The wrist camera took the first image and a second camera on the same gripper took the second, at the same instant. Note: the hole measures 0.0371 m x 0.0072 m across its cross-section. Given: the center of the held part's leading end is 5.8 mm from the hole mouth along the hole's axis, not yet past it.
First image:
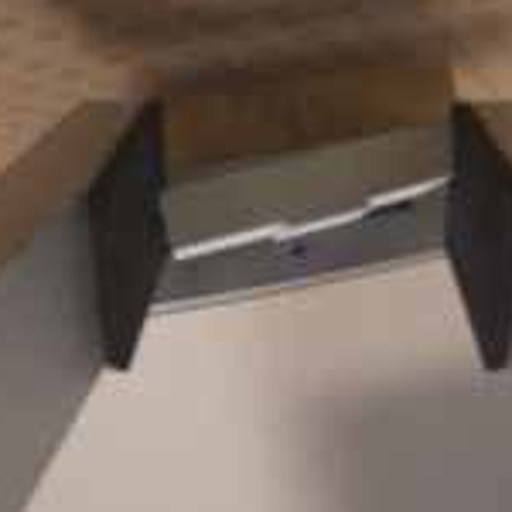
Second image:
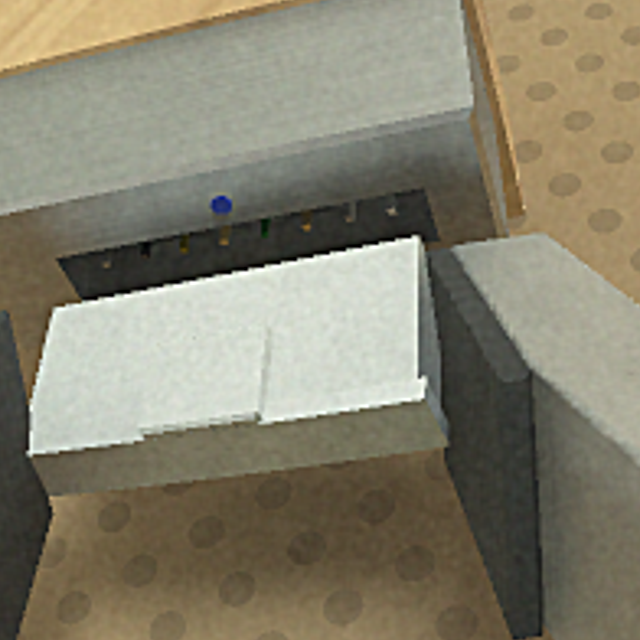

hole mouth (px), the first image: (289, 208)
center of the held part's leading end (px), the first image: (294, 204)
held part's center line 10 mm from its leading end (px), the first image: (307, 192)
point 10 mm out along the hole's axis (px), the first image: (298, 200)
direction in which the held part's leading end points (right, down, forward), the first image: [-0.19, 0.32, 0.93]
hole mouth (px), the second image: (243, 250)
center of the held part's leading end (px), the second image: (239, 294)
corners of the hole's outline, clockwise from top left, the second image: (55, 258), (424, 187), (440, 241), (84, 304)
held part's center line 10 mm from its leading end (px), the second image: (228, 382)
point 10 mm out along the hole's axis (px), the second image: (236, 329)
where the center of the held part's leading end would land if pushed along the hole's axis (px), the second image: (243, 249)
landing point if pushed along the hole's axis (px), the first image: (289, 209)
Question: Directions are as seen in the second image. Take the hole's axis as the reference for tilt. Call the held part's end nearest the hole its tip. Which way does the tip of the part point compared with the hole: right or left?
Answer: Right
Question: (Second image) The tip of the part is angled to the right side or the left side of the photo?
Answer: It is angled to the right side.
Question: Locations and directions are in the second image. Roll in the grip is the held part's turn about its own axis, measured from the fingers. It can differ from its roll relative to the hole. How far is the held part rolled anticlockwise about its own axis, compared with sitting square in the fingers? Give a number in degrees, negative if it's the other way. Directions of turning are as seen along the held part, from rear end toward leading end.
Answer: +17
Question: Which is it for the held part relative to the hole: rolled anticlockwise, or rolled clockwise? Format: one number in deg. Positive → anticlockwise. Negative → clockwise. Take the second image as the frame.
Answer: +5
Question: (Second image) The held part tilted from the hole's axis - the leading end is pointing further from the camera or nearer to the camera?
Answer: nearer
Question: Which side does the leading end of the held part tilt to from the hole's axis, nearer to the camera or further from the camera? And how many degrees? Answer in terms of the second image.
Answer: 3° nearer
